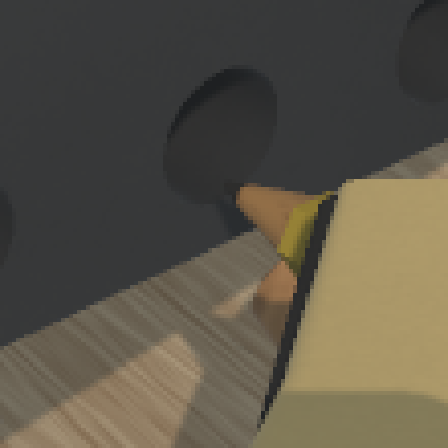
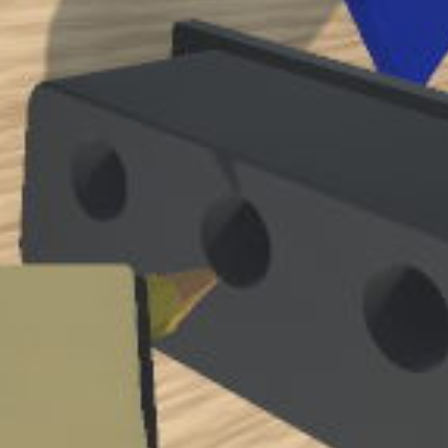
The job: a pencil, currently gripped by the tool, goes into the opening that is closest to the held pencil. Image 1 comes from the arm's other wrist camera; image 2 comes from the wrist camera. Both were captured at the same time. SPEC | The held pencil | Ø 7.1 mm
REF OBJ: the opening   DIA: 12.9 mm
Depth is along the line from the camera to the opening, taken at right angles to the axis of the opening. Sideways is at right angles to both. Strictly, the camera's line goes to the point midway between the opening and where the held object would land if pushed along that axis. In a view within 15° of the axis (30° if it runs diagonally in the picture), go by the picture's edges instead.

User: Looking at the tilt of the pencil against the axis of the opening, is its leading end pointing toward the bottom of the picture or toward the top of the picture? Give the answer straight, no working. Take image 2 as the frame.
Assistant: up
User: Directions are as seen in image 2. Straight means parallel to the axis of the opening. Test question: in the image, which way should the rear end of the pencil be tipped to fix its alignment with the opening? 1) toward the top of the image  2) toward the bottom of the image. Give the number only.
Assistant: 1
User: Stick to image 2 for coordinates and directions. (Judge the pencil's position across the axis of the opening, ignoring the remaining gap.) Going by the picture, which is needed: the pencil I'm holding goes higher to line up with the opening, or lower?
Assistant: higher
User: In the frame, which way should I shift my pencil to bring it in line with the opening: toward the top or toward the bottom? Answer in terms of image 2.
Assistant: top
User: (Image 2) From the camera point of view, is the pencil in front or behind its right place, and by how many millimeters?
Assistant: In front, 4.2 mm
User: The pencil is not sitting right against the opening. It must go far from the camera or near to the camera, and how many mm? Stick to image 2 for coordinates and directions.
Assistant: Far from the camera, by 4.2 mm.
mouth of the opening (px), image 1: (222, 135)
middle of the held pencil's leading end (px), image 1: (226, 185)
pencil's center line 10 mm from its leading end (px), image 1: (297, 226)
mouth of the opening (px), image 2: (234, 240)
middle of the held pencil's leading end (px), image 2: (226, 268)
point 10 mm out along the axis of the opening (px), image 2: (183, 257)
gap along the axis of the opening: 7.3 mm
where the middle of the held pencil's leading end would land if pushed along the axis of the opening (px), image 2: (263, 255)
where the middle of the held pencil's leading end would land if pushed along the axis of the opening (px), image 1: (175, 152)
